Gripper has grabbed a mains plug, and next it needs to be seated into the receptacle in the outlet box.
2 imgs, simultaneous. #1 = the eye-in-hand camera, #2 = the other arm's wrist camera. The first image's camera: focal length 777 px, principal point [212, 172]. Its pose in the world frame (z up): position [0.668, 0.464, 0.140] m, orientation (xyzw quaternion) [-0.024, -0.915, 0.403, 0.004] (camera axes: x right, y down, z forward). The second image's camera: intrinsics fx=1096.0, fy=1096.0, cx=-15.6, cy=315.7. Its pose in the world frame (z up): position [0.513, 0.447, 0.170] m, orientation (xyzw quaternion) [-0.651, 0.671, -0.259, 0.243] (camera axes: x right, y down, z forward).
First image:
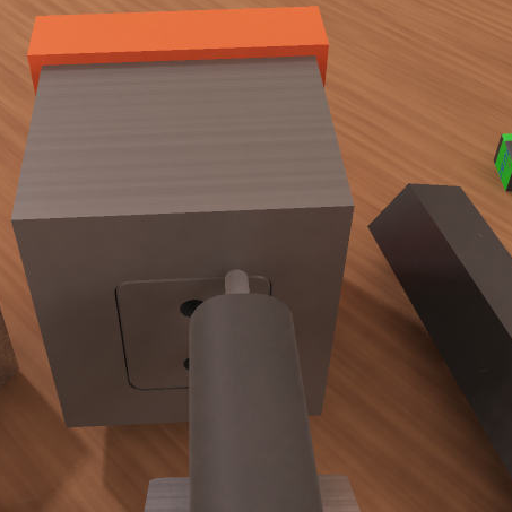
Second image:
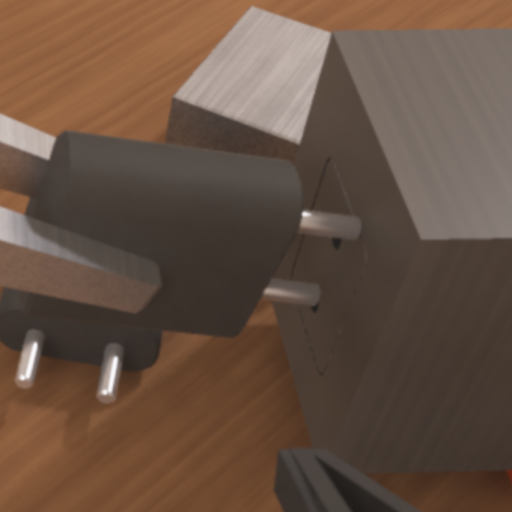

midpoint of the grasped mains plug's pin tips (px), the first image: [235, 314]
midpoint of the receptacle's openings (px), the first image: [195, 337]
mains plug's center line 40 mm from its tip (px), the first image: [248, 496]
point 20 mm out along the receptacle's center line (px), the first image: [198, 426]
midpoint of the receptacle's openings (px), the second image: [325, 268]
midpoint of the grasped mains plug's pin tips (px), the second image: [337, 262]
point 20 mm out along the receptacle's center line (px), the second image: [229, 270]
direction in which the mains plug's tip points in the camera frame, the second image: [0.98, 0.11, 0.14]
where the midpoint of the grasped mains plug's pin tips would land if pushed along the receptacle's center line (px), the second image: [347, 262]
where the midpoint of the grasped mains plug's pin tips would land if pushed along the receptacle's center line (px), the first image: [234, 305]

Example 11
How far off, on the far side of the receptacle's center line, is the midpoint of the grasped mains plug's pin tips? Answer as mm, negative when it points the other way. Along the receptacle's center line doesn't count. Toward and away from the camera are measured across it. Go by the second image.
-12.6

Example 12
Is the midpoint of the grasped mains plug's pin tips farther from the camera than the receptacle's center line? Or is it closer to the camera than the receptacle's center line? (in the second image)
closer

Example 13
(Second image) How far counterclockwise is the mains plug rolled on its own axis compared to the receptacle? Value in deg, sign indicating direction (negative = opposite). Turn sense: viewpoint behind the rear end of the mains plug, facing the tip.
-0.9

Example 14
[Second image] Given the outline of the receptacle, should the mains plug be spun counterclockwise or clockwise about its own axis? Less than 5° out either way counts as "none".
none

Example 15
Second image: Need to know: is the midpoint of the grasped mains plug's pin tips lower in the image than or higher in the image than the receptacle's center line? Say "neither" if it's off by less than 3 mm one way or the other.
neither

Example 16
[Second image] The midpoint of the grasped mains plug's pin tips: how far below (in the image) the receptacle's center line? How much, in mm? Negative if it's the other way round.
-1.1

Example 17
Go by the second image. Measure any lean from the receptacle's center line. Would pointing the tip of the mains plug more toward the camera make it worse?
No

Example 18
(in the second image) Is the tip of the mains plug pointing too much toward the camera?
No

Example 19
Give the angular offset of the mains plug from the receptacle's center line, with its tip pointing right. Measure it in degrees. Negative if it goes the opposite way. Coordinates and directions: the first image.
0.9
